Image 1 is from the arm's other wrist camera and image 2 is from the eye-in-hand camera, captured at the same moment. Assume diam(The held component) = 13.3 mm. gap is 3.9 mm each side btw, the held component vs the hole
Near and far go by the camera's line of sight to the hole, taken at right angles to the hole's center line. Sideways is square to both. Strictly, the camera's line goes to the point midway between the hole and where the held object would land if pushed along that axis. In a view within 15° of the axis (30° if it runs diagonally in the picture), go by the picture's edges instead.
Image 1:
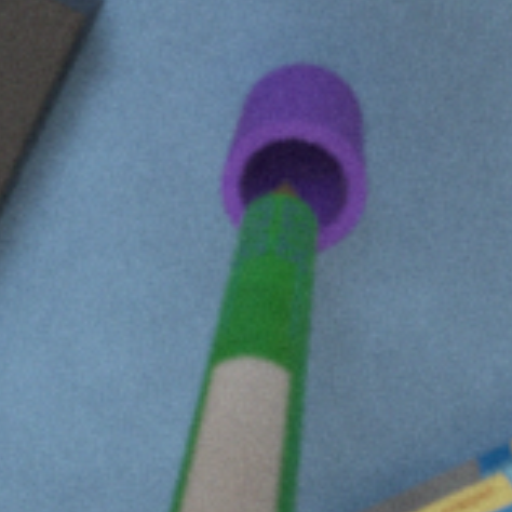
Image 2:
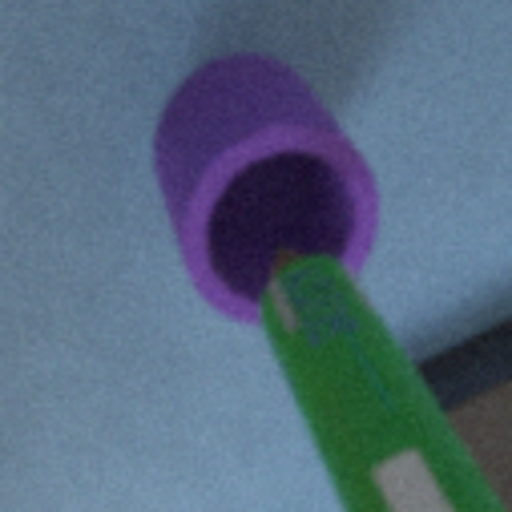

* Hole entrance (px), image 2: [280, 230]

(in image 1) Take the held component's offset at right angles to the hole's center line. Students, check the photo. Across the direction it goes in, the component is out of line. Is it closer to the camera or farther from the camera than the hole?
Closer
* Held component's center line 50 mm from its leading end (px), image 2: [361, 403]
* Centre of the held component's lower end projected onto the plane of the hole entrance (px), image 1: [287, 180]
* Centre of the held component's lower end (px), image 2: [280, 251]
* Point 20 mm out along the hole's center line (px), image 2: [306, 281]
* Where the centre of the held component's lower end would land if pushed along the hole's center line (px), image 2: [278, 246]

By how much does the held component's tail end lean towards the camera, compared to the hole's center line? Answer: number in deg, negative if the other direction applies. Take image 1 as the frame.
0
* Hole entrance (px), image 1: [292, 190]
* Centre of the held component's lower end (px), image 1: [286, 184]
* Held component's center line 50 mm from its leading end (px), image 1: [265, 311]

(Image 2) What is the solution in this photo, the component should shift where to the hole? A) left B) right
B

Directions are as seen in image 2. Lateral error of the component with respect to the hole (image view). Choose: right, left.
Left
